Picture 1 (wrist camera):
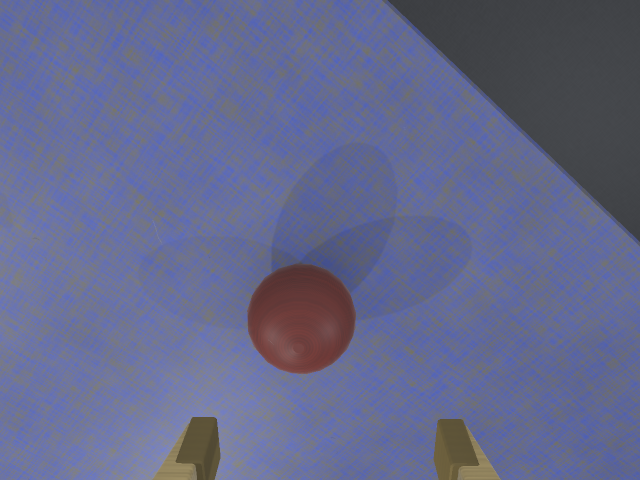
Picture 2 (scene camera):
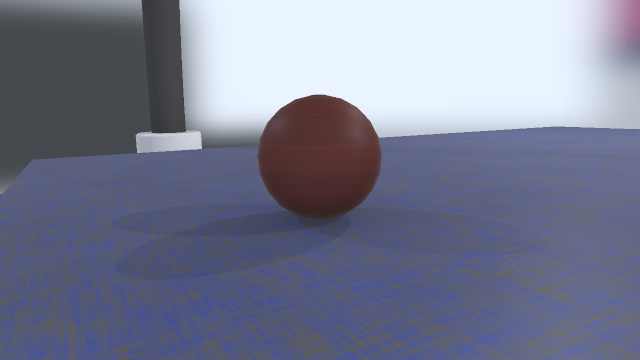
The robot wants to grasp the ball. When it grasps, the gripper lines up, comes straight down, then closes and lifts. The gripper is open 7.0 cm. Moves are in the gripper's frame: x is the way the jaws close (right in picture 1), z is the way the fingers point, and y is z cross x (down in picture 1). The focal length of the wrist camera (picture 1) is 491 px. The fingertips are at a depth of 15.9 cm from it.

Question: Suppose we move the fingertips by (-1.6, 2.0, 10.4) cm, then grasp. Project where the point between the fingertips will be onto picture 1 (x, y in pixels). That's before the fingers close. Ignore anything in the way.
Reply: (298, 325)

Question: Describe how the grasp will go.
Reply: It's held firmly, and lifts cleanly.
